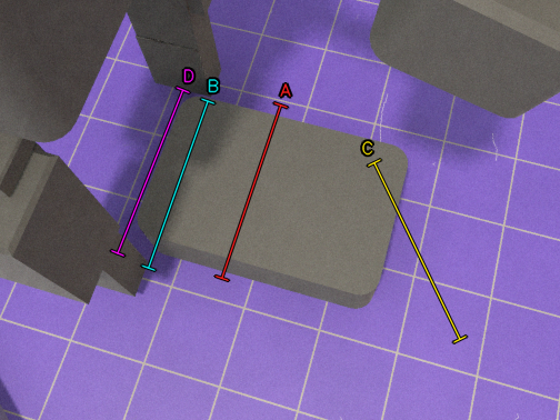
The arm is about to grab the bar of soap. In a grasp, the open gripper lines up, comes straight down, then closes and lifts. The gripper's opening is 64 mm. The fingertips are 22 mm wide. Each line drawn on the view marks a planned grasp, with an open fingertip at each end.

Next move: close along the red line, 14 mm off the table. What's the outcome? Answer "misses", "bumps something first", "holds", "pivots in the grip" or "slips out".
holds
